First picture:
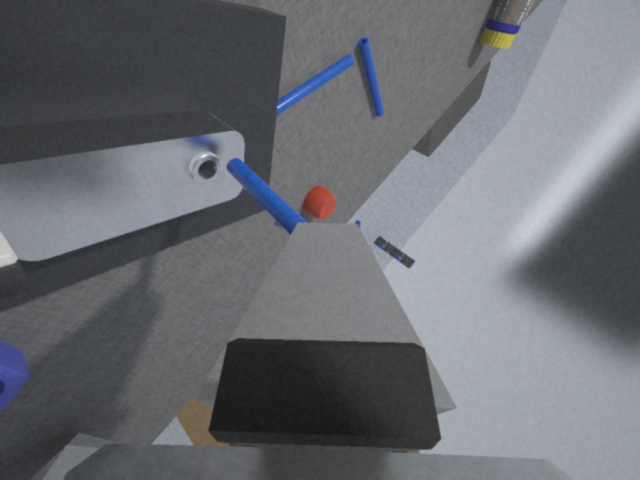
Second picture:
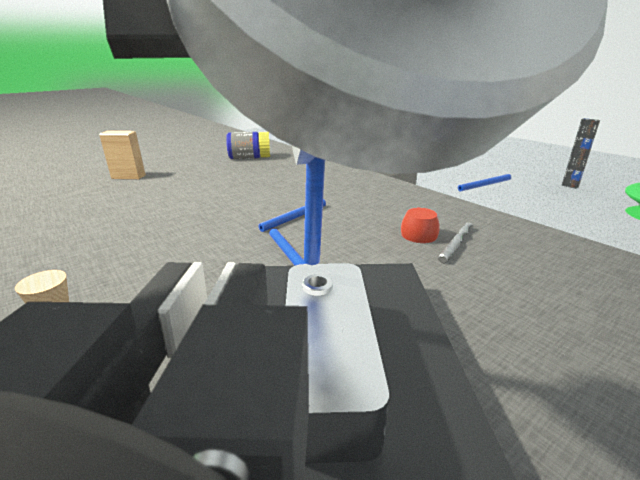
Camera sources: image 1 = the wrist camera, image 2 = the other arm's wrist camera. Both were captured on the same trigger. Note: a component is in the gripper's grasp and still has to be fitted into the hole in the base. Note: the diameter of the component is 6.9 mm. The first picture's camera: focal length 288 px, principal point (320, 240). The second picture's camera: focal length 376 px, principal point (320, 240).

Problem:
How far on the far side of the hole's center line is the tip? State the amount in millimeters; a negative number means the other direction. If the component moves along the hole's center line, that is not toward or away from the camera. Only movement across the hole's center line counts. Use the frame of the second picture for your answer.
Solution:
8.4
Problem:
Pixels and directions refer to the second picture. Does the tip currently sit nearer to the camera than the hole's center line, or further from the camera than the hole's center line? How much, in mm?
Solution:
further, 8.4 mm
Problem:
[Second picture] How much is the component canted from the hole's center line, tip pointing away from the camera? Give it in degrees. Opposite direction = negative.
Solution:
4
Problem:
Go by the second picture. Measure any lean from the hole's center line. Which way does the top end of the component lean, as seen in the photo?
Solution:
Right
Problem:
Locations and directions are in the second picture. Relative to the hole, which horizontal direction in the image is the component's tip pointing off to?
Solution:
Left
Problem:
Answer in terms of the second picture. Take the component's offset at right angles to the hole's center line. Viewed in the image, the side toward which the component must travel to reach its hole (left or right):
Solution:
Right
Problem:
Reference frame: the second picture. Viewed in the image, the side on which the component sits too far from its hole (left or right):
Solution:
Left
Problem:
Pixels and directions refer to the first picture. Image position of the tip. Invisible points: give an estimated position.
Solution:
(234, 165)
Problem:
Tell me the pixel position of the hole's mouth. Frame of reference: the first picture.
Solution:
(207, 169)
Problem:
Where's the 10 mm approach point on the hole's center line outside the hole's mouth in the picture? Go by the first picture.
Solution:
(222, 182)
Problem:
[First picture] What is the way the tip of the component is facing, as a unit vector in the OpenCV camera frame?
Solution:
[-0.65, -0.62, 0.44]
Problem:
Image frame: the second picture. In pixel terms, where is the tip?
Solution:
(311, 260)
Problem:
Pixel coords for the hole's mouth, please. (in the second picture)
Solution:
(317, 281)
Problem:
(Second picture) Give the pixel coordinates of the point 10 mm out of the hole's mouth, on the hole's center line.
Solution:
(317, 260)
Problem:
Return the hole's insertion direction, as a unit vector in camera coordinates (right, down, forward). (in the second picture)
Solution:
[0.01, 0.89, 0.46]
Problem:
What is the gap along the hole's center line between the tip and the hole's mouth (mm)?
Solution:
5.0 mm
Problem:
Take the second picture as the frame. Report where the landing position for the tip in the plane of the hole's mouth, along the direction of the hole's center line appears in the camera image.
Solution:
(312, 270)
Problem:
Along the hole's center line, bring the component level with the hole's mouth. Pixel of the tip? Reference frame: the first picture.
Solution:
(227, 160)
